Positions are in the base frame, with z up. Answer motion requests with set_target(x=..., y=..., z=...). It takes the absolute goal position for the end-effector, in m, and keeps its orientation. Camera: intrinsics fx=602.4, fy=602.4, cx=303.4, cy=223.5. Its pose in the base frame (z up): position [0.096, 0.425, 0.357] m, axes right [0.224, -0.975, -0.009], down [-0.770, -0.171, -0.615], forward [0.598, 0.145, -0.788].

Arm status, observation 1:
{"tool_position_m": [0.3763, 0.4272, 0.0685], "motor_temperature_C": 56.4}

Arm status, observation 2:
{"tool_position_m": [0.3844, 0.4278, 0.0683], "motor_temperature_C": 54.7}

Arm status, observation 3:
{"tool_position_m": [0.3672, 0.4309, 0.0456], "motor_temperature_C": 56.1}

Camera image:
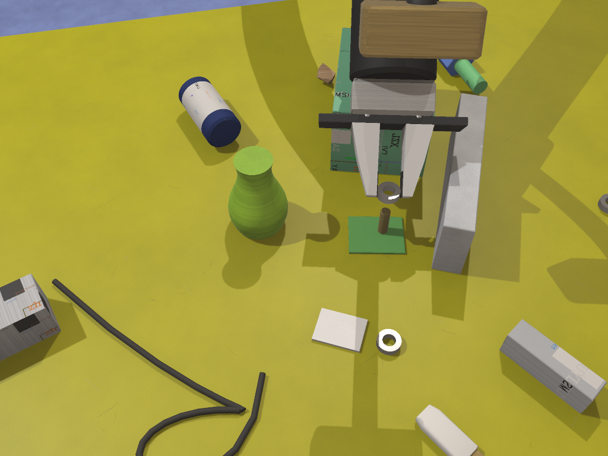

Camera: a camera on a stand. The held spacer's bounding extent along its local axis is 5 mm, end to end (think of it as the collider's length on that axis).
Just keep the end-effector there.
set_target(x=0.3672, y=0.4309, z=0.0456)
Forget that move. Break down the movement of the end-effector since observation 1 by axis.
[-0.0091, 0.0037, -0.0229]
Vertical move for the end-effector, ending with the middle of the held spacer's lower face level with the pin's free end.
set_target(x=0.3672, y=0.4309, z=0.0282)
